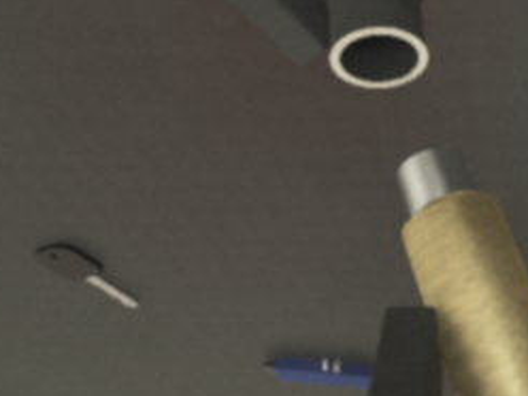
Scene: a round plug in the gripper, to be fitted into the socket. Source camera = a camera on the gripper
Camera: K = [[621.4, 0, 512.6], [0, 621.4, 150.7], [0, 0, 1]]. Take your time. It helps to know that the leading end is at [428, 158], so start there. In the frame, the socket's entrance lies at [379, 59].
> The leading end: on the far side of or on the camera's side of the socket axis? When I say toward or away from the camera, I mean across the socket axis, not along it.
Far side
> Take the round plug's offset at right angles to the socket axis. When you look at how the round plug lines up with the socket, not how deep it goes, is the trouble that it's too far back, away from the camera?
Yes
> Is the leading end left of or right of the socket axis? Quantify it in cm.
0.72 cm right
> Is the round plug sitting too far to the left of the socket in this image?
No
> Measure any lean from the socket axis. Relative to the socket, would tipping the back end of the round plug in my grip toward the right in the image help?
No
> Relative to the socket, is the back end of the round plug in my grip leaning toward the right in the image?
Yes
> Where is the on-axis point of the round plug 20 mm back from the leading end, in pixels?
[461, 248]
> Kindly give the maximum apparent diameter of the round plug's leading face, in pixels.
49
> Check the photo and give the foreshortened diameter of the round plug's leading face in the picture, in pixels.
23
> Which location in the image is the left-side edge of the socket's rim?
[339, 62]
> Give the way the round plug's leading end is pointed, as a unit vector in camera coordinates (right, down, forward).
[-0.37, -0.82, 0.44]
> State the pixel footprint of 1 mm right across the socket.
5.6
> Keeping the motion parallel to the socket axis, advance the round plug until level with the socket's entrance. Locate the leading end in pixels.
[421, 103]
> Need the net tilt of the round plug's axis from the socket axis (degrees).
12
